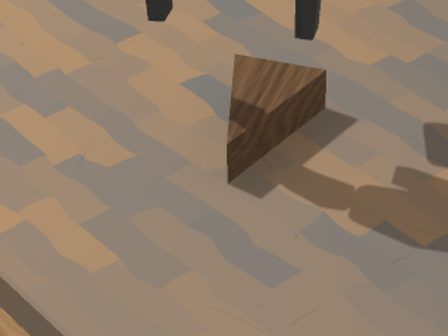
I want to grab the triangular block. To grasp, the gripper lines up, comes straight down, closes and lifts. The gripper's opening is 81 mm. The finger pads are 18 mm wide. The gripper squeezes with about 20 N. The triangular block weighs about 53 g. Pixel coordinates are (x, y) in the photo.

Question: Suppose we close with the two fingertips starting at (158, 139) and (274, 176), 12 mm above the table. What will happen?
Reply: It's held firmly, and lifts cleanly.
